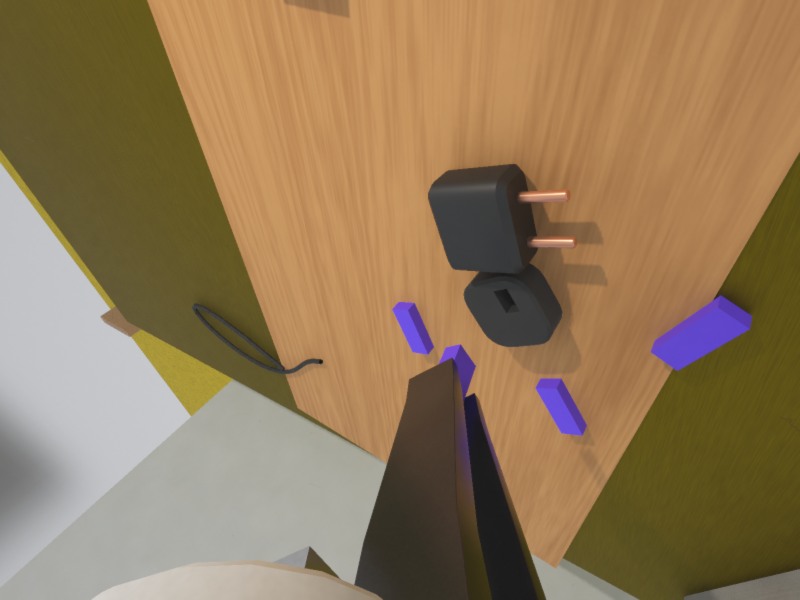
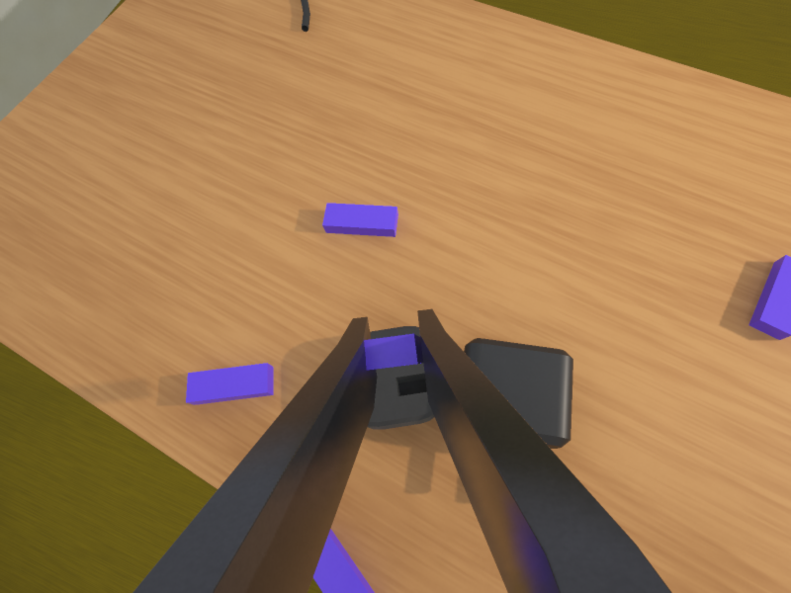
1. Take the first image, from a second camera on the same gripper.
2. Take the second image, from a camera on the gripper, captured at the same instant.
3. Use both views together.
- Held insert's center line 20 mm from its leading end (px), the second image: [398, 352]
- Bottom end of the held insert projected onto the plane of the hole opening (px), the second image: [413, 376]
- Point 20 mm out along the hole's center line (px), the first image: [486, 329]
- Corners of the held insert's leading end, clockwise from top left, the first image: [445, 347], [460, 344], [476, 366], [461, 369]
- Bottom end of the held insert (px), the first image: [460, 356]
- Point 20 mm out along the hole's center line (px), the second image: [410, 374]
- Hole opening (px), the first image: [506, 301]
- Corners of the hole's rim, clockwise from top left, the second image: [395, 377], [427, 372], [430, 391], [398, 396]
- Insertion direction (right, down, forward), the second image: [0.07, 0.36, 0.93]
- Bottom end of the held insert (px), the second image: [406, 353]
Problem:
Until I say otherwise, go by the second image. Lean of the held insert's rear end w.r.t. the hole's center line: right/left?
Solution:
Left
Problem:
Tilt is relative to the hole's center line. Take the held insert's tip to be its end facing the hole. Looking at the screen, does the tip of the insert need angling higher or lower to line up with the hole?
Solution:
Lower
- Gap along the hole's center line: 37.2 mm
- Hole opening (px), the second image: [413, 384]
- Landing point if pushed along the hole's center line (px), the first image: [500, 301]
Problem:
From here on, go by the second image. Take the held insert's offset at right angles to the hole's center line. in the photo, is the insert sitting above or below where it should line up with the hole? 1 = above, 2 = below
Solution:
1
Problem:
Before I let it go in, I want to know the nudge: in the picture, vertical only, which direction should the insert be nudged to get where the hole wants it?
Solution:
Down
